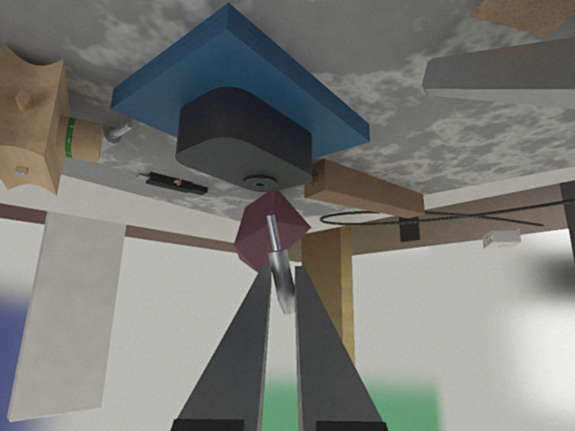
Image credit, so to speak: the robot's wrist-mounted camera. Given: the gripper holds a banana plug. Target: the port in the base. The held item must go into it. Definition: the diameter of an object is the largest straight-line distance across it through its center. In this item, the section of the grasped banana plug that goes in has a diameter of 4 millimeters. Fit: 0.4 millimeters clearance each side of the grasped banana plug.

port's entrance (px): [260, 184]
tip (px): [270, 214]
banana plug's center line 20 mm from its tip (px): [278, 255]
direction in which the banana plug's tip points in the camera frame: [-0.20, -0.98, 0.04]
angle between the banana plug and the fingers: 67°
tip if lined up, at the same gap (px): [258, 214]
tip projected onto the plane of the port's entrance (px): [271, 185]
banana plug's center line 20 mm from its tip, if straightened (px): [269, 255]
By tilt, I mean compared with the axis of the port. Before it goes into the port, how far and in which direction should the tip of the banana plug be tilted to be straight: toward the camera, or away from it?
12° away from the camera
